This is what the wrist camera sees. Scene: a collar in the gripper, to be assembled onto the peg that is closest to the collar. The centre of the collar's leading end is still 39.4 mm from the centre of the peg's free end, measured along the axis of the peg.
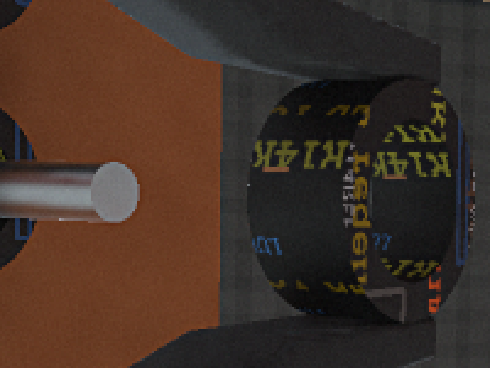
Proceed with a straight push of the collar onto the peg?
Yes. It's lined up and straight, so slide it straight on.
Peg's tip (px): [115, 192]
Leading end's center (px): [326, 198]
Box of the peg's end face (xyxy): [90, 162, 138, 222]
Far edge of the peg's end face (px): [138, 193]
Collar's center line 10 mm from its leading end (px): [392, 200]
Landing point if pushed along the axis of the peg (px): [95, 192]
